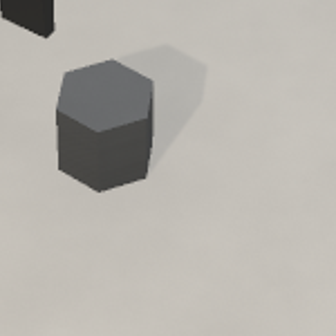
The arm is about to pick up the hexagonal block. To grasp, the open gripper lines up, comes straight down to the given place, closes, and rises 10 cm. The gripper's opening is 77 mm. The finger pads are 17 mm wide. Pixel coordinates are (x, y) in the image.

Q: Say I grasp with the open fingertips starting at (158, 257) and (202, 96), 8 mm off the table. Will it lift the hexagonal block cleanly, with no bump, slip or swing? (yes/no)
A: no
